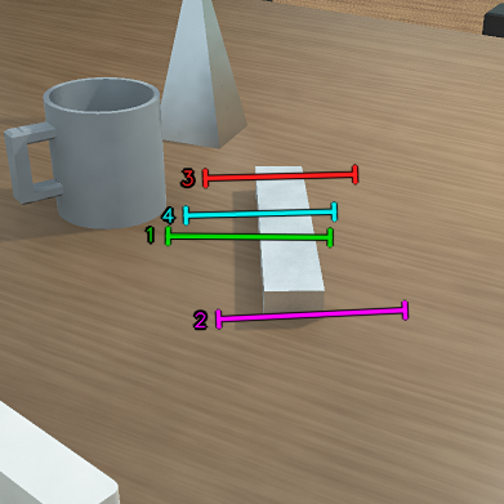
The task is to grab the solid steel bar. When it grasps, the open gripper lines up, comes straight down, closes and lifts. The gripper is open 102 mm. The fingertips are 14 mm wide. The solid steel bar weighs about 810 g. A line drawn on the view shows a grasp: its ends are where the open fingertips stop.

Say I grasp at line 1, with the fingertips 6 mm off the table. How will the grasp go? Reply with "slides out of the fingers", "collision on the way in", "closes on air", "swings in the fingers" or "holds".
holds
